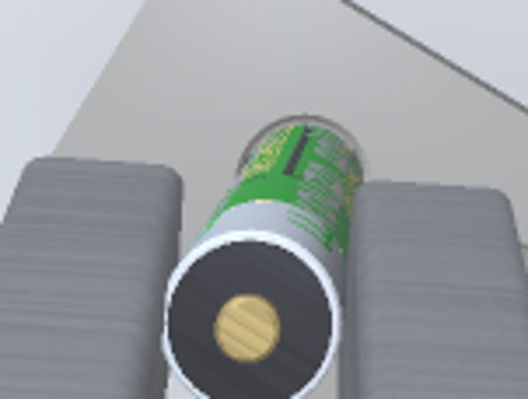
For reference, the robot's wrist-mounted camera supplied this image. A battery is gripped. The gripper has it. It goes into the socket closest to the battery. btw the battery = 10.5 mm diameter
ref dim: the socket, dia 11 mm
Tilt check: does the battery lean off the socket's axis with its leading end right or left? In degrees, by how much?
5 deg right
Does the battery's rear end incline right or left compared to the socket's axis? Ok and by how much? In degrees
5 deg left
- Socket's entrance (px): (303, 183)
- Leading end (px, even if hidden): (304, 183)
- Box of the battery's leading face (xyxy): [248, 126, 360, 240]
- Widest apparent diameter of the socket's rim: 124 px
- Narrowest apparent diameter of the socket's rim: 122 px
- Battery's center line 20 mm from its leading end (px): (285, 232)
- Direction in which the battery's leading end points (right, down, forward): [0.03, 0.04, 1.00]
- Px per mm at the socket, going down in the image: 11.3
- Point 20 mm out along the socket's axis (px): (306, 230)
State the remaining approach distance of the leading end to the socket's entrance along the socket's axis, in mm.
Can't tell exactly from nearly end-on: probably 0 to 9 mm. A look from the side would help.
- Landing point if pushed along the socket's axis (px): (303, 182)
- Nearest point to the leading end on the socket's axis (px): (303, 184)
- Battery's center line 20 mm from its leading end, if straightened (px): (306, 230)
